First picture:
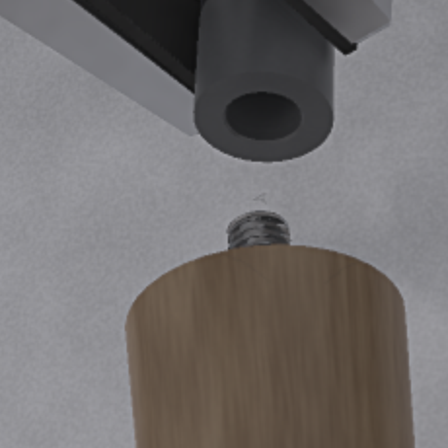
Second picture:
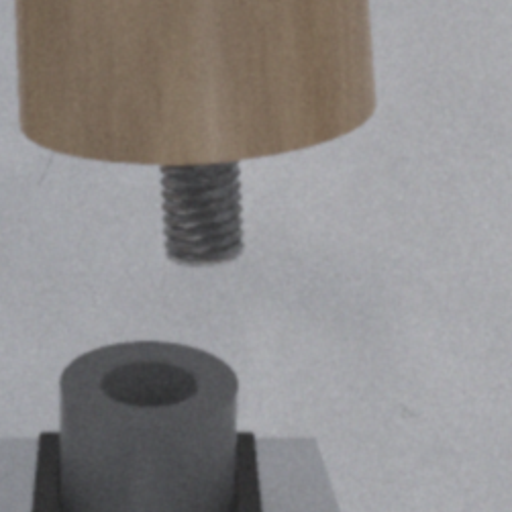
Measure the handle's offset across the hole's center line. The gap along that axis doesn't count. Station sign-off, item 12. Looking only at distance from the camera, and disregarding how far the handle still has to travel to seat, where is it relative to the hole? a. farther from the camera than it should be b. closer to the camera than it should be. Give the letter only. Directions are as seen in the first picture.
a
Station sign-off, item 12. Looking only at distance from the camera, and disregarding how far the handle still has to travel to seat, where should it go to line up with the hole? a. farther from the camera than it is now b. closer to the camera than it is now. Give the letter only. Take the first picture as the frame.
b
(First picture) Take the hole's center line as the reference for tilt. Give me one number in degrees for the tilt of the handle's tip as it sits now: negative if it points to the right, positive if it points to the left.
+6°
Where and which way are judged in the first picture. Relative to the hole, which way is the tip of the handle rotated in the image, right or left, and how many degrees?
Left, 6 degrees
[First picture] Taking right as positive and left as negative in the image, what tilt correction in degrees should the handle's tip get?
6°
